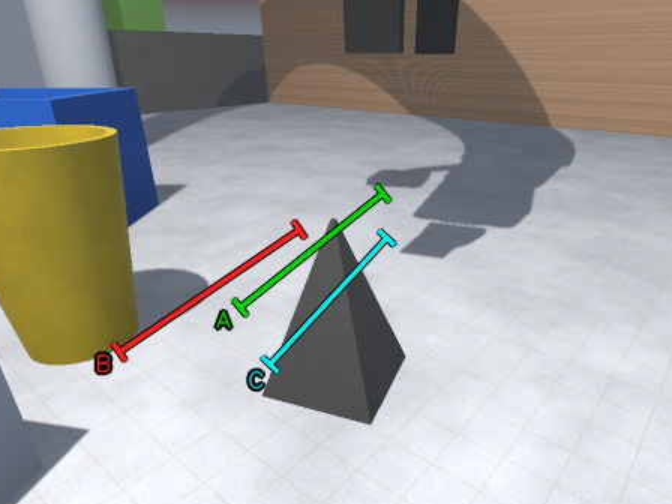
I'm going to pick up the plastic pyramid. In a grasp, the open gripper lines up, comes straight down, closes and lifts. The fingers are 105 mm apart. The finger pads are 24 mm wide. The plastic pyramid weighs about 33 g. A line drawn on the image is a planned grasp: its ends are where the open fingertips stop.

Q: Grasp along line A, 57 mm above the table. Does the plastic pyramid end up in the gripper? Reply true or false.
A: true
